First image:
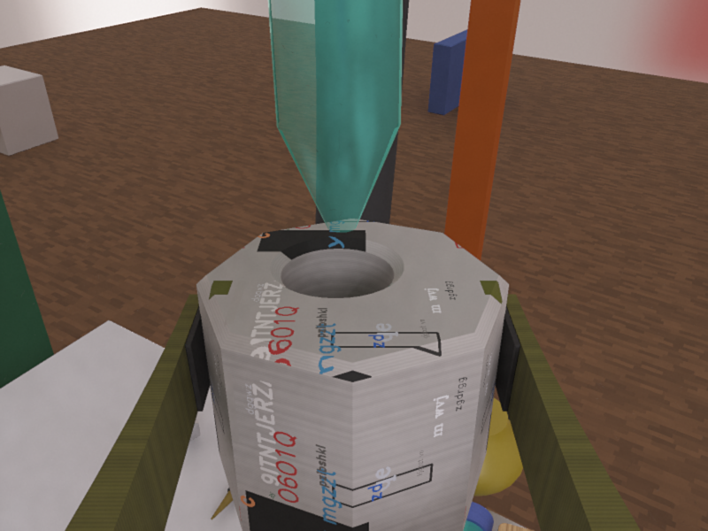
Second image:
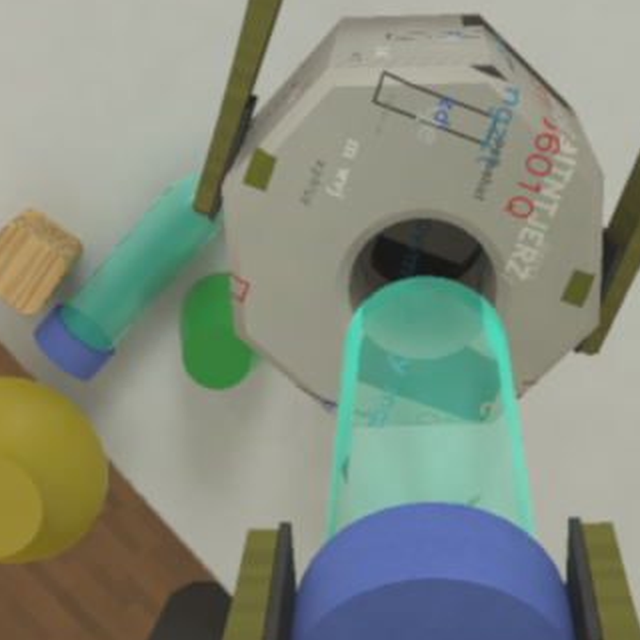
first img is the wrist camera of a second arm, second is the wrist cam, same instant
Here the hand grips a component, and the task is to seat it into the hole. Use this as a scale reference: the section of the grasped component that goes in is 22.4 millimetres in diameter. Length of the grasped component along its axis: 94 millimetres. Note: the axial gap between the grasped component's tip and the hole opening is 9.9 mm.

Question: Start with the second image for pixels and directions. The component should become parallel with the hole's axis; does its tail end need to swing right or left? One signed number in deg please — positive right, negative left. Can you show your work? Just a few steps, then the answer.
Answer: Tip at [424, 296]
50 mm back along its center line: [427, 461]
If it were straight, that would be at [426, 445]
The difference has a component of 1.1 px right
At about 8.52 px/mm, that's 1.1 / 8.52 = 0.1 mm
Its tail end leans asin(0.1 / 50) = 0° that way
=> 0

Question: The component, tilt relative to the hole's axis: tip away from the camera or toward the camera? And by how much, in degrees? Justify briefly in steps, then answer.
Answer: If it were straight, the component would be seen about 20° from end-on
It's seen about 23° from end-on
Its tail end leans 23 - 20 = 3° away from the camera, so its tip points toward the camera
=> Toward, 3 degrees

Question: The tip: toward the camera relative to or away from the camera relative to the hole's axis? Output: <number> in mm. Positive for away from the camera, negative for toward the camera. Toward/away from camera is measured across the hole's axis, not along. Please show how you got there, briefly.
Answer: The second image: tip at [424, 296], hole at [422, 294]
The first image: tip at [341, 227], hole at [337, 264]
Let g be the gap along the axis, d the offset away from the second image's camera, and s the offset to the right in the second image
s ≈ 0.2 mm
In the second image it looks 0.2 mm out along the axis: 0.34 g + 0.94 d = 0.2
In the first image it looks 7.3 mm out along the axis: 0.89 g + 0.43 d - 0.16 s = 7.3
Solving: g = 9.9 mm, d = -3.4 mm
=> -3.4
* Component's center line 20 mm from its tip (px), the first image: [338, 124]
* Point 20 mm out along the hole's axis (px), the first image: [336, 172]
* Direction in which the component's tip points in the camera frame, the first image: [0.02, 0.91, 0.42]
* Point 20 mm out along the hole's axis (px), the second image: [423, 342]
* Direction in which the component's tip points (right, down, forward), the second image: [0.01, -0.49, 0.87]
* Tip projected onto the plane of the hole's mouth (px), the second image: [424, 274]
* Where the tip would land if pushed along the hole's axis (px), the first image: [342, 271]
